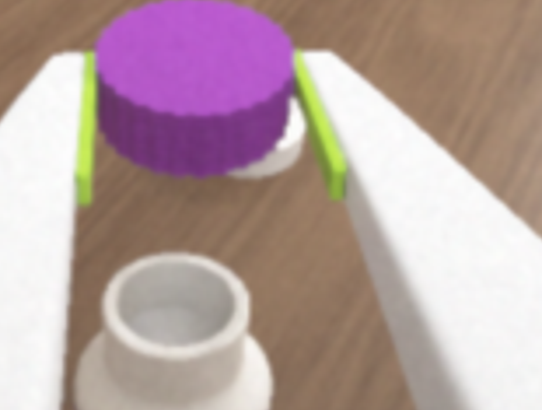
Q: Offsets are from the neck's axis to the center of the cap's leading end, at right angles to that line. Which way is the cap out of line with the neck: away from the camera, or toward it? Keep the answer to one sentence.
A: It is out of line away from the camera.
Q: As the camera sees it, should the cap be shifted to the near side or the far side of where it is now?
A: the near side
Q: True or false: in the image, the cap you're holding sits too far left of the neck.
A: False
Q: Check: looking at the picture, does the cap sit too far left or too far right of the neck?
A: Too far right
